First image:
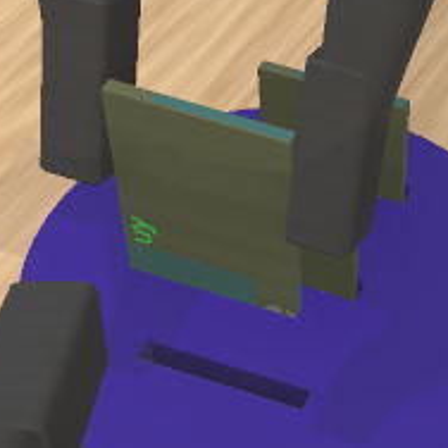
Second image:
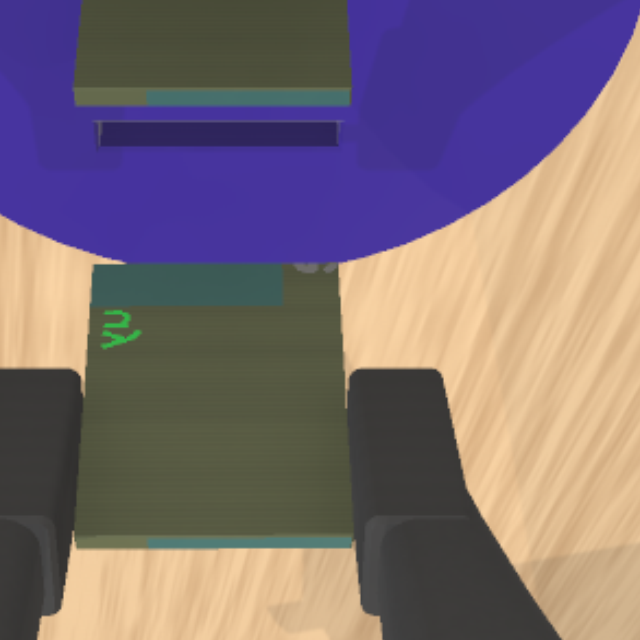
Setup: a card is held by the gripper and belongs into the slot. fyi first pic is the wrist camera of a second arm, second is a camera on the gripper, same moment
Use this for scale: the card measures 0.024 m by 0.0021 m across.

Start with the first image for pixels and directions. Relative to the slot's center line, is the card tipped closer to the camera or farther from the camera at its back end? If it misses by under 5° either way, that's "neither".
neither

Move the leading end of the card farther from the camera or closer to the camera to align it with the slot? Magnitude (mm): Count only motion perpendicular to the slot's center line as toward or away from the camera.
0 mm

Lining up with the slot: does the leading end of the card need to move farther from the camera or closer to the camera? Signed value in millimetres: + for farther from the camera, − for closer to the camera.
0

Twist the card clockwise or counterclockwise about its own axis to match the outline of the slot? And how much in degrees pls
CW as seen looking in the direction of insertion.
0°

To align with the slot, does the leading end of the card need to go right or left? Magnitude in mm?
0 mm

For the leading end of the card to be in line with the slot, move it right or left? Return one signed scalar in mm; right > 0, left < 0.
0
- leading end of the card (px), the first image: (215, 288)
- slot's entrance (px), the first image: (224, 373)
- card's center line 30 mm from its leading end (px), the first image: (199, 122)
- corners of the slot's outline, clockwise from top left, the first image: (150, 339), (311, 389), (302, 408), (139, 357)
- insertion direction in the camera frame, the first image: [-0.04, 0.60, 0.80]
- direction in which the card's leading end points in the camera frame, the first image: [-0.05, 0.59, 0.80]
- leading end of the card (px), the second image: (215, 269)
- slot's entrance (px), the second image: (218, 136)
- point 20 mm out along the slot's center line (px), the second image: (216, 276)
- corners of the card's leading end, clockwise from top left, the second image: (92, 262), (338, 261), (337, 275), (94, 277)
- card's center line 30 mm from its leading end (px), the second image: (214, 524)
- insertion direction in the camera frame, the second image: [0.00, -0.82, 0.58]
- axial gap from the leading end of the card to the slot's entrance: 19 mm
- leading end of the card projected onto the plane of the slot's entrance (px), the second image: (217, 136)
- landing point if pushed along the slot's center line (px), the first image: (224, 373)
